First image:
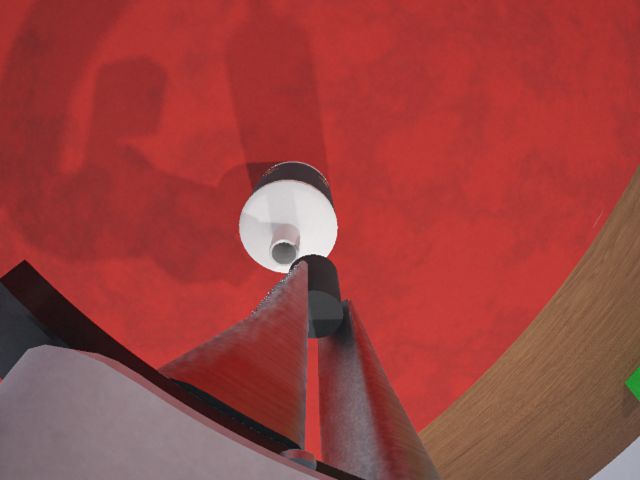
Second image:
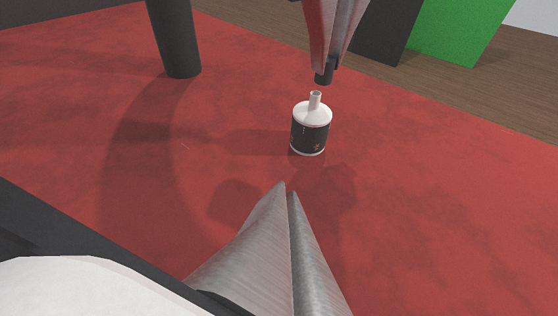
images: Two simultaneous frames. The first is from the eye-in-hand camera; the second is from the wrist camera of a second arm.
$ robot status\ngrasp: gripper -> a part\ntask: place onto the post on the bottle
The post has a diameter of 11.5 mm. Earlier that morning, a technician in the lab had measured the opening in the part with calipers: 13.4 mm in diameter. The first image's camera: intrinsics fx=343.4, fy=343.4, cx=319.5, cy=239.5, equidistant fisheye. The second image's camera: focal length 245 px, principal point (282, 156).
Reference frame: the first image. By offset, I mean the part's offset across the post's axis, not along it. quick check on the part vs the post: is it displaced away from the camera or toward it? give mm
away from the camera, 4.3 mm

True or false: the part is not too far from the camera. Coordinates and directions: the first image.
False

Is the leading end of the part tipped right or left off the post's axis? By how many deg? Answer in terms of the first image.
0°
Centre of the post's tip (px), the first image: (283, 253)
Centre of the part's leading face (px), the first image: (312, 276)
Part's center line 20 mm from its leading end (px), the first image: (313, 307)
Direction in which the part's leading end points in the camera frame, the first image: [-0.02, -0.40, 0.92]
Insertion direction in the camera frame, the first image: [-0.02, -0.40, 0.92]
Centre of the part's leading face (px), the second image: (322, 81)
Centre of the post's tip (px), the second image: (315, 93)
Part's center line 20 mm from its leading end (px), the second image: (326, 62)
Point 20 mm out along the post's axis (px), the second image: (318, 75)
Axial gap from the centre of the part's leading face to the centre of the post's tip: 0.0080 m
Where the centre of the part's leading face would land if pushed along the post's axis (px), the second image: (321, 88)
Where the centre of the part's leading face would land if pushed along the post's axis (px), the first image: (312, 265)
